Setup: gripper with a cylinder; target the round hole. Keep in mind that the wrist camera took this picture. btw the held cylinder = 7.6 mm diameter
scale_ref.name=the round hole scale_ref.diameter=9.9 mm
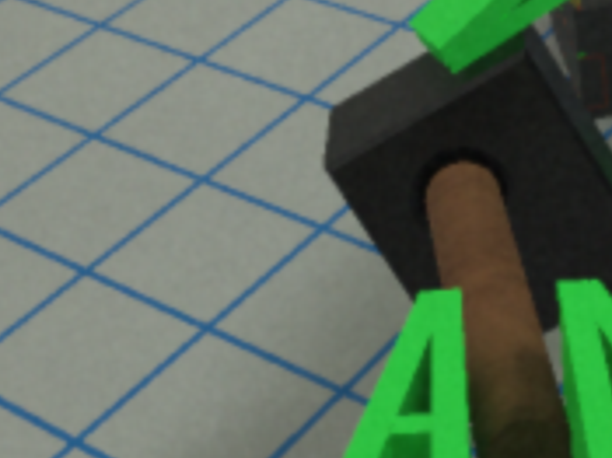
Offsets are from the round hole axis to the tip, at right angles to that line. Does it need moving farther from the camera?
Yes.

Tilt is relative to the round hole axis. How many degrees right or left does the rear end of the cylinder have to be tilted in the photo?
4° left.

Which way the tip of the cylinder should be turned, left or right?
It should be turned to the right.

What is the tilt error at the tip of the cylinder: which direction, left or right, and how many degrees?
Left, 4°
